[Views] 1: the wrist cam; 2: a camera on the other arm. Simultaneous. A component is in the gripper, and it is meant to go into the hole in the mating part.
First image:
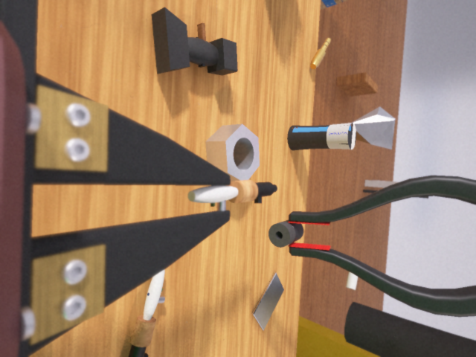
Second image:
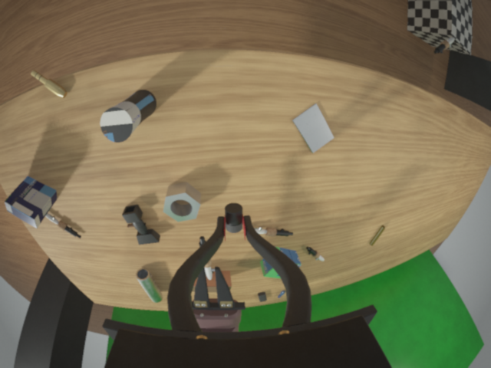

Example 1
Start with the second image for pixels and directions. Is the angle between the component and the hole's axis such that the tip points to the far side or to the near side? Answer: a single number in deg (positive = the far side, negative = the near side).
+1
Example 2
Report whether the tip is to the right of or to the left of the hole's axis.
Left
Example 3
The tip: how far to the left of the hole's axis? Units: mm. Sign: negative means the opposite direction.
+32.4
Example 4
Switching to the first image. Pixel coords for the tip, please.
(274, 188)
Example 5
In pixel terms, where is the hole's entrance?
(278, 235)
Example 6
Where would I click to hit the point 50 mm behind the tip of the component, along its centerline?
(226, 192)
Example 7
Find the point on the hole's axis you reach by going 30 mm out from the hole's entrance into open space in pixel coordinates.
(255, 244)
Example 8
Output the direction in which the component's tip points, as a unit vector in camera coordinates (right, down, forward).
[0.57, -0.01, 0.82]
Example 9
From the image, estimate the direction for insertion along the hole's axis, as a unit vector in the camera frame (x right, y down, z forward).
[0.58, -0.01, 0.81]
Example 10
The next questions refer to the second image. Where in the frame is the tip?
(202, 237)
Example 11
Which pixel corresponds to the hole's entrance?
(234, 227)
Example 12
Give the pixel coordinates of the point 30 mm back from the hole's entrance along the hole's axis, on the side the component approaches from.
(234, 247)
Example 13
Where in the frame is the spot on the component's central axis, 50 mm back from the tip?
(207, 267)
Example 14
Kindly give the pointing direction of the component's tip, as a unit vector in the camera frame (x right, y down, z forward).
[-0.01, -0.87, -0.49]
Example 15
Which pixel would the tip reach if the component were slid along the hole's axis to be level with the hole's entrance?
(200, 229)
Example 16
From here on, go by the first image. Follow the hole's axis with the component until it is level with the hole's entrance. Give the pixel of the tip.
(281, 187)
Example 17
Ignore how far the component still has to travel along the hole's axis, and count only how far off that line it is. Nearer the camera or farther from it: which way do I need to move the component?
Farther from it.
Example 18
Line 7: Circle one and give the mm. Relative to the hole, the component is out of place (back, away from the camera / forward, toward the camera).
Forward, toward the camera, 11.2 mm
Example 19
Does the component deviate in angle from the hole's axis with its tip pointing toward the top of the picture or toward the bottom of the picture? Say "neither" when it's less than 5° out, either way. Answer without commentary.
neither
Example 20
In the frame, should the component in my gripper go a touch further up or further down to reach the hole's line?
down
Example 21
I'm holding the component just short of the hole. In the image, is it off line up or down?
up
